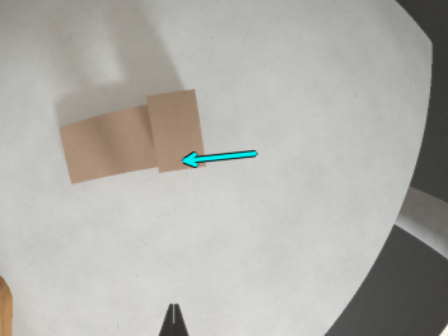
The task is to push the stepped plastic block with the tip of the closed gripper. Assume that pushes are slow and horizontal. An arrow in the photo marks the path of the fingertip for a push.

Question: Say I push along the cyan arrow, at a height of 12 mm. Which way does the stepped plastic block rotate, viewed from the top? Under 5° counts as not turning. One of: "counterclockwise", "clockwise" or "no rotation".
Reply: clockwise

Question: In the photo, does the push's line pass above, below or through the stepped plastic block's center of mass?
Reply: Below it

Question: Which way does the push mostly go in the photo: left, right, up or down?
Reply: left

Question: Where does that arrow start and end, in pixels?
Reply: From (254, 153) to (185, 160)
